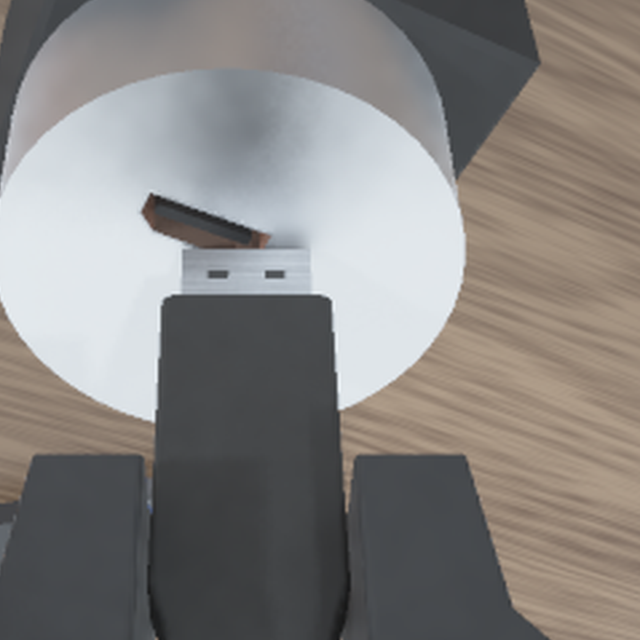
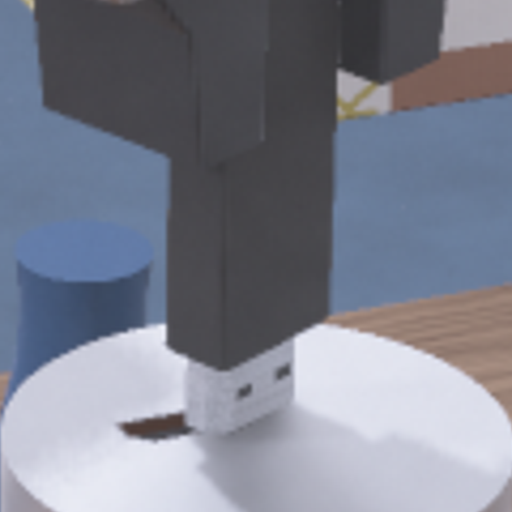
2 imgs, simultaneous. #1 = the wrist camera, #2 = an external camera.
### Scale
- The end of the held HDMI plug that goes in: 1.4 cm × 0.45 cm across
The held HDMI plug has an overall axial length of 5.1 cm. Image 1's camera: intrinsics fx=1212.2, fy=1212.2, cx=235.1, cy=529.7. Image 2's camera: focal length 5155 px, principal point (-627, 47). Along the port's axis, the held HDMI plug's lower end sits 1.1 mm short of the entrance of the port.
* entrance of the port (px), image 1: (203, 230)
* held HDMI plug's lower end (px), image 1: (246, 263)
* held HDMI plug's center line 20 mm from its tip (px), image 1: (247, 397)
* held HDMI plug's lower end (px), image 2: (246, 410)
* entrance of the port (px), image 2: (188, 422)
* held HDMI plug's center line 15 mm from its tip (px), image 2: (249, 283)
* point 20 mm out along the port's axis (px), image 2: (191, 253)
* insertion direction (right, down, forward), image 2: [0.05, 0.91, 0.41]
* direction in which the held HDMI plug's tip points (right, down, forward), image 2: [0.05, 0.91, 0.41]
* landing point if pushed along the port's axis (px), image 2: (246, 419)
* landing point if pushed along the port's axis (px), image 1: (246, 256)
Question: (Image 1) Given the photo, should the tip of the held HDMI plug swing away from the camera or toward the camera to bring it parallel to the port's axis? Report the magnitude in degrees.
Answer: 0°
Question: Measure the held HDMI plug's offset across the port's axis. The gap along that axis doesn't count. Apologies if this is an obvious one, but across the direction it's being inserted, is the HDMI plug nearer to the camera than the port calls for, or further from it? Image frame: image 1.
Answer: further
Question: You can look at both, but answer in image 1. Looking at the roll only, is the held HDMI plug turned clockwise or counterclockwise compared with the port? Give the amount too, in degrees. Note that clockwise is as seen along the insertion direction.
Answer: 24° counterclockwise
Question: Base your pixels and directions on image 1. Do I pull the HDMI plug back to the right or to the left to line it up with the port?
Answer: left
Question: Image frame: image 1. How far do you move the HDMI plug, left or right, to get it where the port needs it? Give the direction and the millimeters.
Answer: 5 mm left
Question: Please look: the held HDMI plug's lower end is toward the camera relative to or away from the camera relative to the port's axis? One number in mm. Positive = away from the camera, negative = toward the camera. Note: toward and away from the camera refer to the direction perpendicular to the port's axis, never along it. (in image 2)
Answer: 1
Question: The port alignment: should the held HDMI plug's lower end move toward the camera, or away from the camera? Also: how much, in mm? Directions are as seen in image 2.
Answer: 1 mm toward
